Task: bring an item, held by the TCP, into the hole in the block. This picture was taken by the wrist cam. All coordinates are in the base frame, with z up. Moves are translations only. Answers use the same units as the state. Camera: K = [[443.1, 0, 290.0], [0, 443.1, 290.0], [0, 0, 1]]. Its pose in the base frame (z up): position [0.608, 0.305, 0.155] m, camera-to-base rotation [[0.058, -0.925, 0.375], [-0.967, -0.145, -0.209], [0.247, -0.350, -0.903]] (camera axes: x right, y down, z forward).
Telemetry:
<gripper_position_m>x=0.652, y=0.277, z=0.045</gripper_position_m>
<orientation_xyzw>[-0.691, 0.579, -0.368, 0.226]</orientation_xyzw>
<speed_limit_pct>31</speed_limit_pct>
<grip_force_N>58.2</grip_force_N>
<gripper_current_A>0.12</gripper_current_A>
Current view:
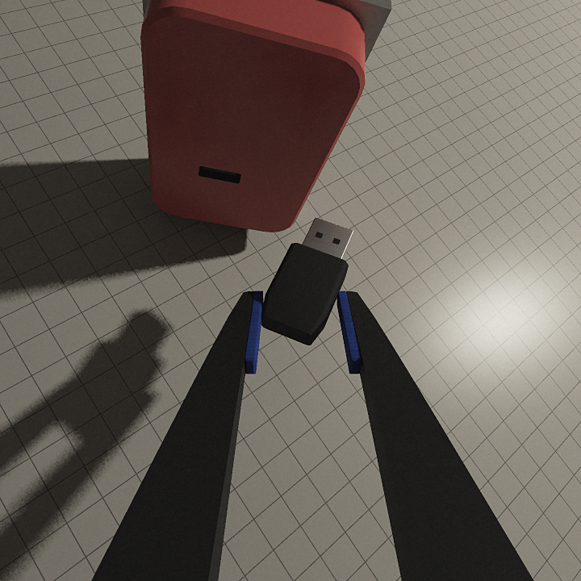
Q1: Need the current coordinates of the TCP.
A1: x=0.652, y=0.277, z=0.045

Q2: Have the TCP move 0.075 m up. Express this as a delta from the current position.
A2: x=0.000, y=0.000, z=0.075
